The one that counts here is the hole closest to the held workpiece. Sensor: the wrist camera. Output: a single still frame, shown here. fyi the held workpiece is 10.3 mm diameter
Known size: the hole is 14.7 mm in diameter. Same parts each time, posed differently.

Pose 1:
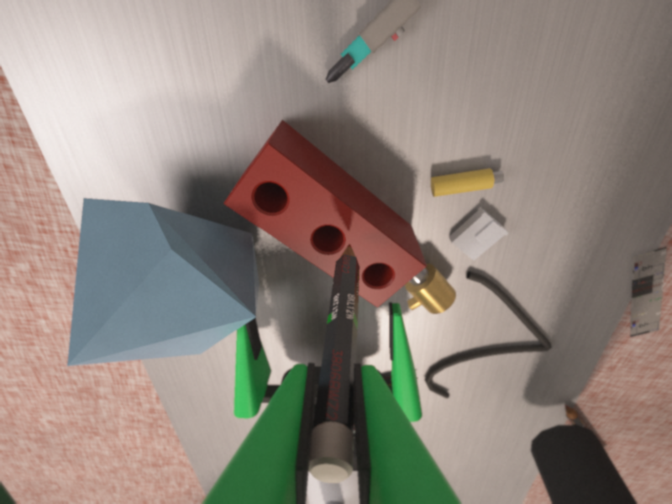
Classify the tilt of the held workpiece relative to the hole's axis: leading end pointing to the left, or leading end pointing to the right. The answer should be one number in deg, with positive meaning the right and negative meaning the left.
4

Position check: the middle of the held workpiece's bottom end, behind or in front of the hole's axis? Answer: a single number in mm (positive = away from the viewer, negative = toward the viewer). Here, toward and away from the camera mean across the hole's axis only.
-0.7

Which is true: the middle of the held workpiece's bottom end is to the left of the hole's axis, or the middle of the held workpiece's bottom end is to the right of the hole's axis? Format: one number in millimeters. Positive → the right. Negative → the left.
9.8

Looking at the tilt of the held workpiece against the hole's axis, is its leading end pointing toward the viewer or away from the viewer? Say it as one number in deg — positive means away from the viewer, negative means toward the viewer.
0
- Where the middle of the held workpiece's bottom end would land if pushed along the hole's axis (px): (349, 238)
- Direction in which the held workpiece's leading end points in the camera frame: [0.08, -0.54, 0.84]
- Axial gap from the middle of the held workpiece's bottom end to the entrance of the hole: 5.6 mm

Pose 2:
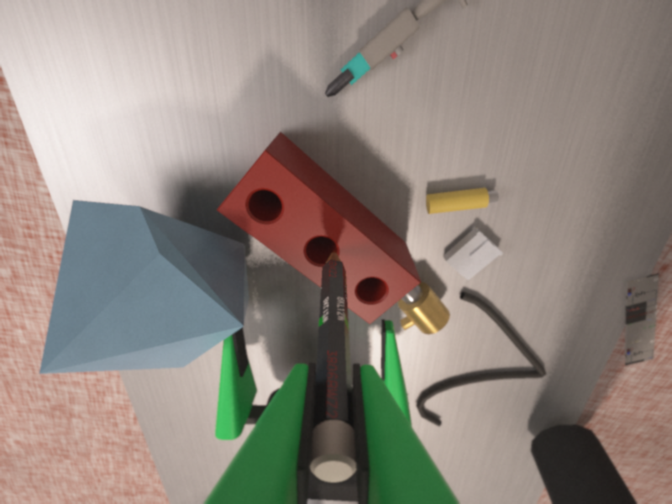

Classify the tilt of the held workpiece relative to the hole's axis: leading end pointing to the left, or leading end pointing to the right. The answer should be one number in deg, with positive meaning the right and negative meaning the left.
-1

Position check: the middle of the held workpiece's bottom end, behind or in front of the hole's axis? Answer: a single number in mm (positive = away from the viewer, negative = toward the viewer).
-0.5

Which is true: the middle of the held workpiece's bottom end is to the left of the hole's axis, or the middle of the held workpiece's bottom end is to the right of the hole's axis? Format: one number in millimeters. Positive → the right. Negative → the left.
5.7

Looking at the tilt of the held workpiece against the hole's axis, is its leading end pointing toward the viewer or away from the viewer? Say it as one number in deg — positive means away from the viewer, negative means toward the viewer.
-2
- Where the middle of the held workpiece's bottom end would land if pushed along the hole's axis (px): (334, 251)
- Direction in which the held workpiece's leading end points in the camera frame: [0.00, -0.50, 0.87]
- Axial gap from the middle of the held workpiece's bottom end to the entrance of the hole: 0.2 mm

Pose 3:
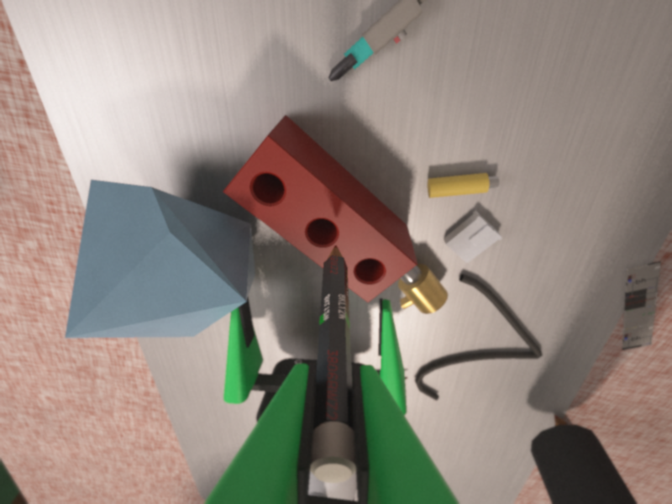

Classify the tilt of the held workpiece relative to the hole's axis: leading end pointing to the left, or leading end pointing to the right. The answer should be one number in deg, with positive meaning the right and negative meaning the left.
-3

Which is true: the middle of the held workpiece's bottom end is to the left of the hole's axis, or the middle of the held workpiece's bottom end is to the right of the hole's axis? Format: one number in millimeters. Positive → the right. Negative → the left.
7.2
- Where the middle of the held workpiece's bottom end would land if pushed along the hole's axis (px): (337, 234)
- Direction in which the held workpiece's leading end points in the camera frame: [0.01, -0.53, 0.85]
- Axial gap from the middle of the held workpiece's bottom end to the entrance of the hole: 11.2 mm
